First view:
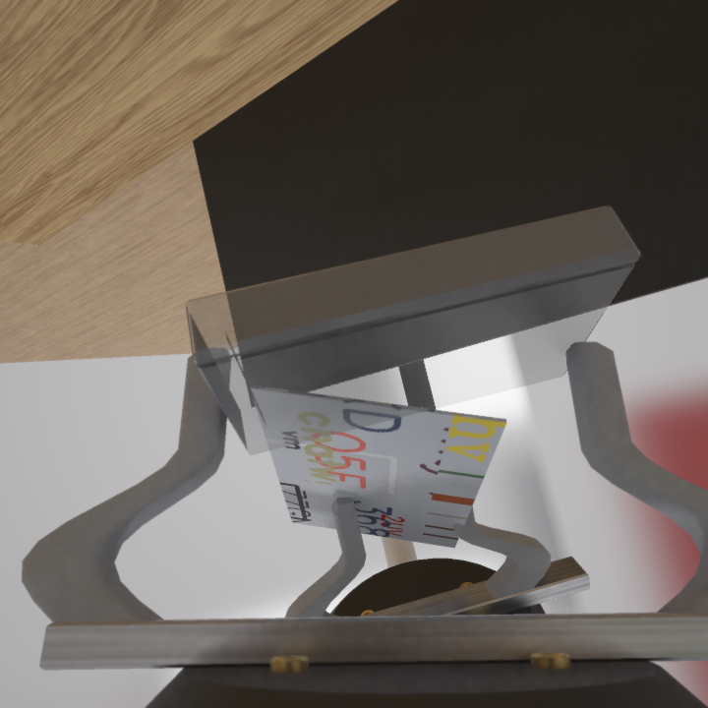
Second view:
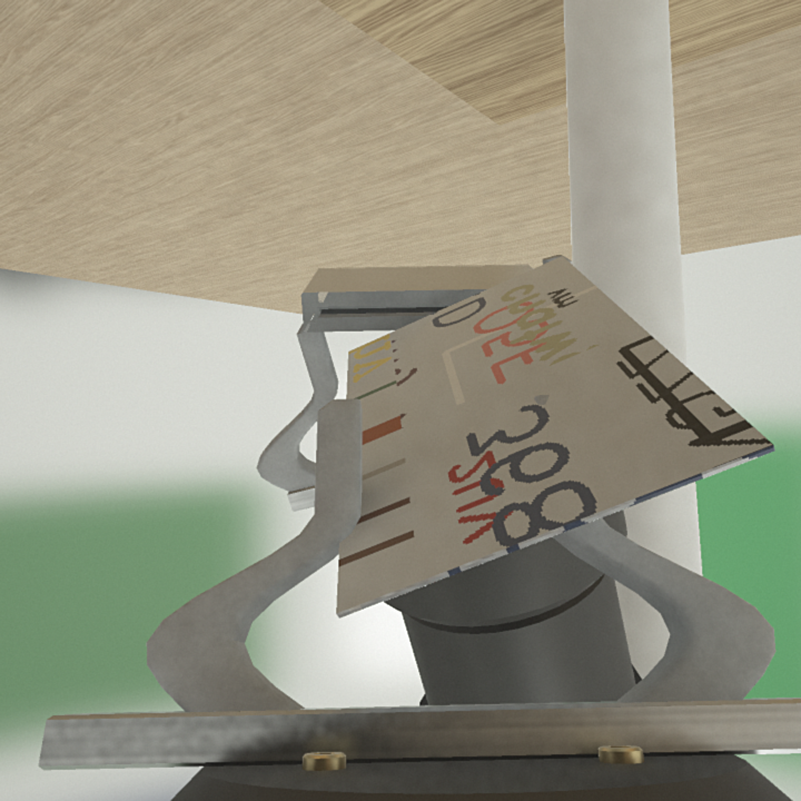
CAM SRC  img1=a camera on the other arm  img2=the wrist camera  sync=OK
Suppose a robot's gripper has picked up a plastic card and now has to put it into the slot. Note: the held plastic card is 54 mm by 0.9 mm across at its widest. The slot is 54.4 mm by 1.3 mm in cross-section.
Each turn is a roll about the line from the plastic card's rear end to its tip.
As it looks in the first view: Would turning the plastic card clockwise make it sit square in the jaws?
No
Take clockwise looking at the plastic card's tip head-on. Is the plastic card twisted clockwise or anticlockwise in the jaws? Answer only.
Clockwise
